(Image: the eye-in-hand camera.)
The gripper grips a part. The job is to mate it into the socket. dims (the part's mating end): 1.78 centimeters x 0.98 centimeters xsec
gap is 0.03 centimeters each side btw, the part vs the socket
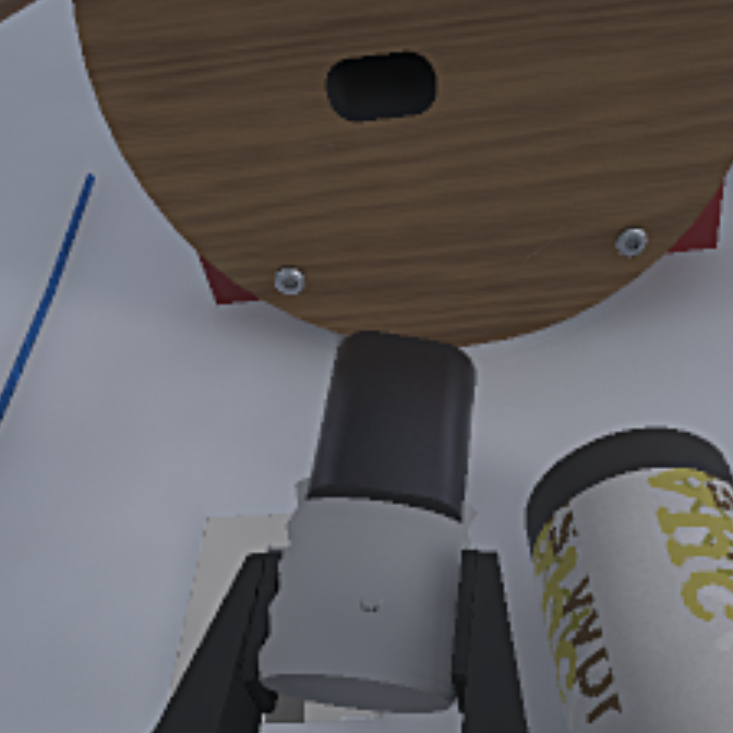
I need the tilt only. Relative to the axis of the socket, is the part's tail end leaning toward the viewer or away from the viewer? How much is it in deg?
away, 1 degree
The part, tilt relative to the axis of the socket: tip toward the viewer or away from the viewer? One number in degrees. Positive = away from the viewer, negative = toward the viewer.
-1
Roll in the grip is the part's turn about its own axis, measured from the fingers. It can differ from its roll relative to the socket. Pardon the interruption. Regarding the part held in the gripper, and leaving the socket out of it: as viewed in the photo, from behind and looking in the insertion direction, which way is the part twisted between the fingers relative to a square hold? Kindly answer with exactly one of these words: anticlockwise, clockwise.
clockwise
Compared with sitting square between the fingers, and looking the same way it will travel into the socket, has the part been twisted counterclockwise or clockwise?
clockwise
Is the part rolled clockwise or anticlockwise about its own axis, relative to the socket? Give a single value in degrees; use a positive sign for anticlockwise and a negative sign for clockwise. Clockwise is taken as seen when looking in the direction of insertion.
-14
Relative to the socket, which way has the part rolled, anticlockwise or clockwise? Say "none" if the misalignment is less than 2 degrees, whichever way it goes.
clockwise
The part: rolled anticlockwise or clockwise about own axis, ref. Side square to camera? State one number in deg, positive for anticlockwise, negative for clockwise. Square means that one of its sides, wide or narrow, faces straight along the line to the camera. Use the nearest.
+1
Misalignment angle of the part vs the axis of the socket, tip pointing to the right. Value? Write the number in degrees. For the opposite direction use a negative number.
+7
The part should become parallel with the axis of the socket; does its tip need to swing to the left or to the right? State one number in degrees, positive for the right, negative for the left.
-7
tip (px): x=406, y=365
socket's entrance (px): x=381, y=87
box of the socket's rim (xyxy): [326, 51, 437, 122]
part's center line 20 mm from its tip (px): x=389, y=481
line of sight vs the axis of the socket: 26 degrees
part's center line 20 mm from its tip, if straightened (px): x=410, y=480
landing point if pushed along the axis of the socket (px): x=398, y=86
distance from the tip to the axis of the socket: 3 mm
